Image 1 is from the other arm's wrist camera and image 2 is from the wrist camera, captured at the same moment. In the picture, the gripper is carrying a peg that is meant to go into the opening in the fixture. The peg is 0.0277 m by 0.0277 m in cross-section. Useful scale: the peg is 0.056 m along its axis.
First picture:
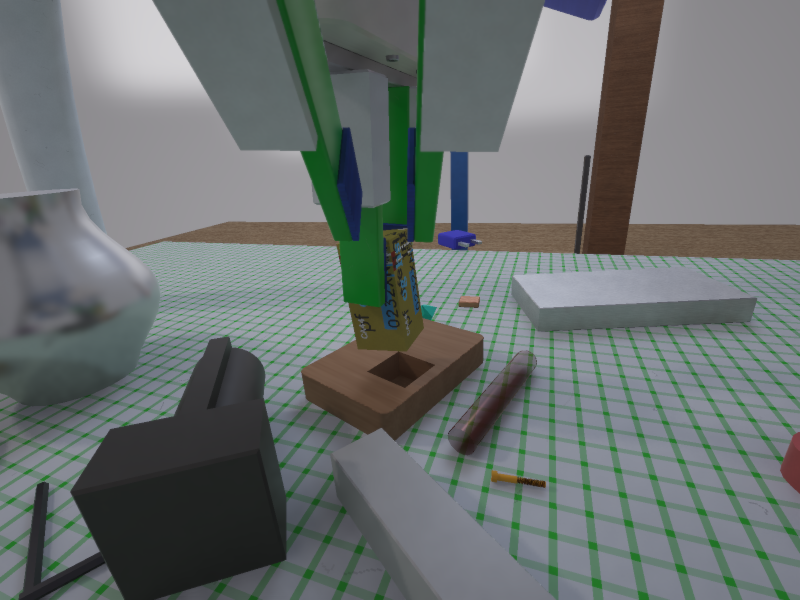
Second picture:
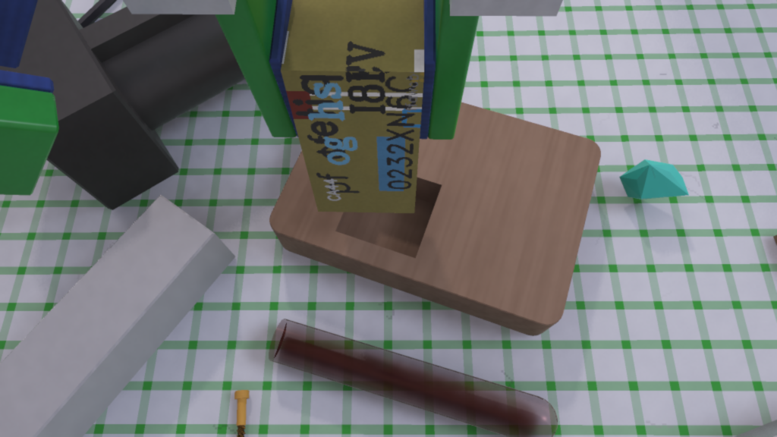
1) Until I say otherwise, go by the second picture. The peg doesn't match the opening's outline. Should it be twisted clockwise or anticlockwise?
clockwise
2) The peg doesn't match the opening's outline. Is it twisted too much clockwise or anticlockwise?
anticlockwise
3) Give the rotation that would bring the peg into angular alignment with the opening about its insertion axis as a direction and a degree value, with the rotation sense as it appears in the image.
clockwise 18 deg
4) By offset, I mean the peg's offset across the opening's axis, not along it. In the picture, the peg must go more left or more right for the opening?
More right
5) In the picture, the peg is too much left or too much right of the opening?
Too much left
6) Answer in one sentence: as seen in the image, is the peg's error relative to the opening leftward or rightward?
Its error is leftward.
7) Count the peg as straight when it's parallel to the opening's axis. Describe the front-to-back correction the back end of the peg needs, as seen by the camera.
Leaning toward the camera
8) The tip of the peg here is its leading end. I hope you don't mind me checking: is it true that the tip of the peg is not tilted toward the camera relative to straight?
No
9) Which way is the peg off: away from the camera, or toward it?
away
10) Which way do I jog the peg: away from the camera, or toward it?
toward
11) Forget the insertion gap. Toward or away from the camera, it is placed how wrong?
Too far away from the camera
